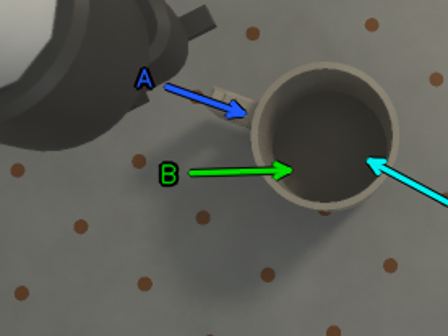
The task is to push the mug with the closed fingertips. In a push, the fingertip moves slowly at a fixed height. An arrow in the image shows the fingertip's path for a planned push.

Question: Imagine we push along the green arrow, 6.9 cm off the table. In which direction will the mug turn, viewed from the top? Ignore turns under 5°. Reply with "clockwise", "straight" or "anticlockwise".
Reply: anticlockwise
